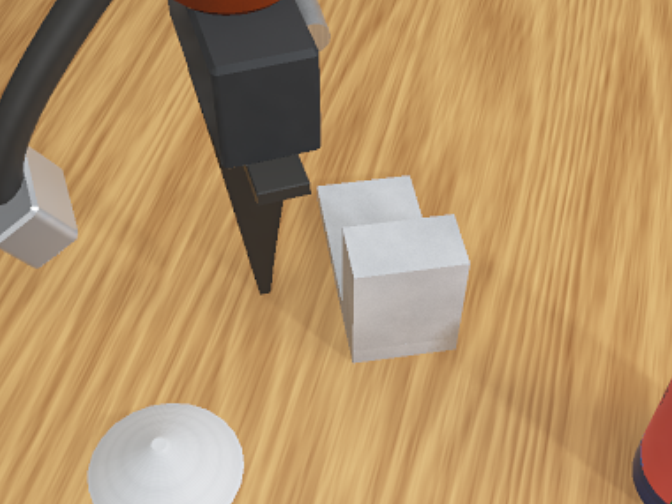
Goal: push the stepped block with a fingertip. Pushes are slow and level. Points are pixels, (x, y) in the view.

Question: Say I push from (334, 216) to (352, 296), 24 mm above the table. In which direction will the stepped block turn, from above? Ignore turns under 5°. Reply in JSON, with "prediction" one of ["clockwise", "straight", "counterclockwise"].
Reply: {"prediction": "counterclockwise"}
